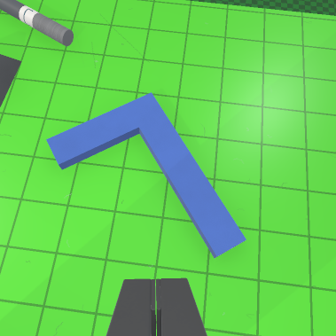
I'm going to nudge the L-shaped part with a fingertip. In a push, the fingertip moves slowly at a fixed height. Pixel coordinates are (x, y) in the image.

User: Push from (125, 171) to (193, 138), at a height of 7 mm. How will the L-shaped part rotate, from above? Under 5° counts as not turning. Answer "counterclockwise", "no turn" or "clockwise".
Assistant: no turn
